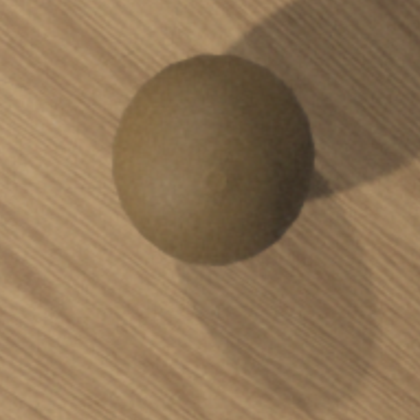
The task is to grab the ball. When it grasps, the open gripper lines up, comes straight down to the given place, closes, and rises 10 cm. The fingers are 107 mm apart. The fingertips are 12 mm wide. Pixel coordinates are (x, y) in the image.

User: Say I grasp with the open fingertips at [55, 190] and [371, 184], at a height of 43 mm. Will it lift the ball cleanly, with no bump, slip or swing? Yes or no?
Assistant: Yes
